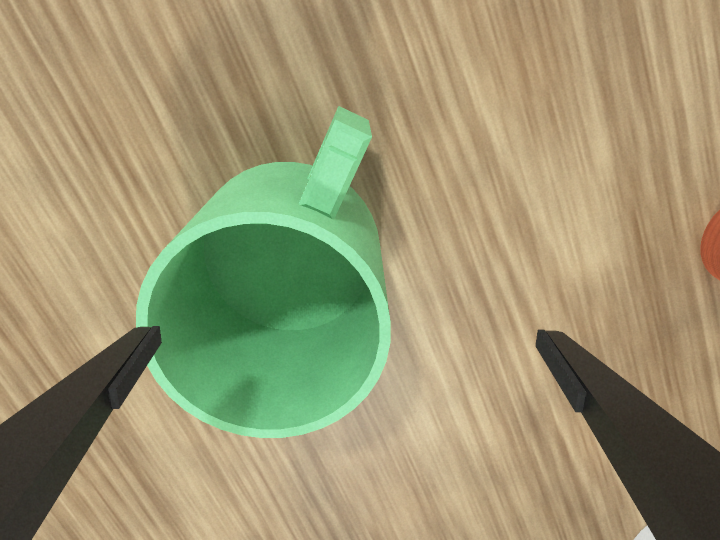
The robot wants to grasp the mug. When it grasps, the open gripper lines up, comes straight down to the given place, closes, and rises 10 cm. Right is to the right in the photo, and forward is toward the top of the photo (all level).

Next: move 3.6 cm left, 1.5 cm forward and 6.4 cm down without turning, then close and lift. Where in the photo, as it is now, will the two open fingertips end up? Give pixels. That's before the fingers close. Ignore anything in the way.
(108, 209) and (384, 212)

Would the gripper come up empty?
No

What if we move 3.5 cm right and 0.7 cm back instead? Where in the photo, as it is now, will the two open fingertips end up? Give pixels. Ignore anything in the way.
(298, 358) and (663, 361)

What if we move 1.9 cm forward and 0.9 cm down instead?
(163, 251) and (533, 256)
